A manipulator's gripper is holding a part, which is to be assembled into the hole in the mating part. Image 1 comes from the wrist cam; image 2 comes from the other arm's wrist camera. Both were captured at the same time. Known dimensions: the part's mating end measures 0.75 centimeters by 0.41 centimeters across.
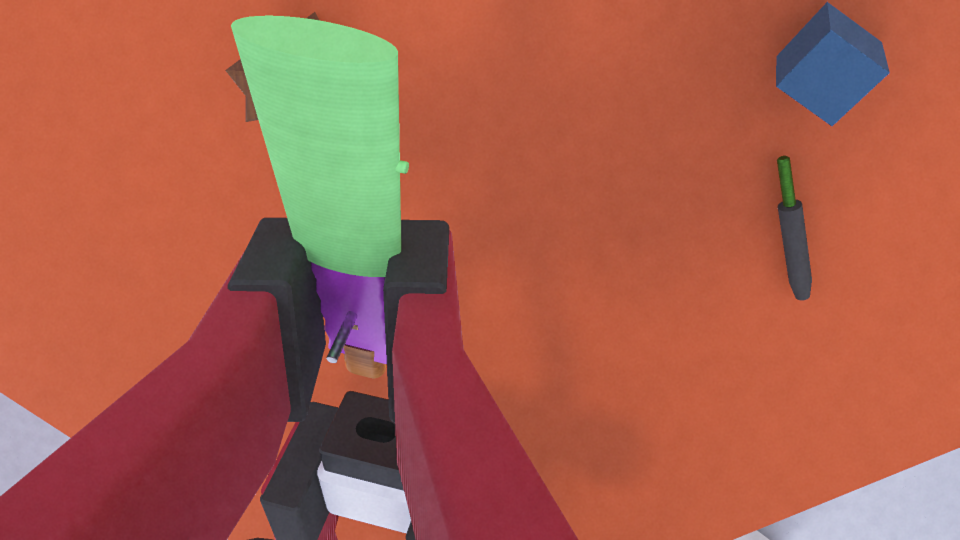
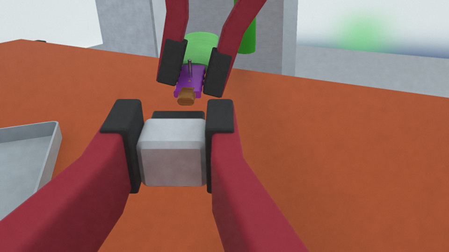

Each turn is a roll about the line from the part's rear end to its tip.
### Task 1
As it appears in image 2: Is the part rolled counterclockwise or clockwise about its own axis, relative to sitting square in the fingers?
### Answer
counterclockwise

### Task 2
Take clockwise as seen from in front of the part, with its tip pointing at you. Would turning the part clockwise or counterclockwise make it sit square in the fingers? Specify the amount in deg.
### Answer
clockwise, 15°

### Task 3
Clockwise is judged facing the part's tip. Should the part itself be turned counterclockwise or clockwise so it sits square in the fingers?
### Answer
clockwise
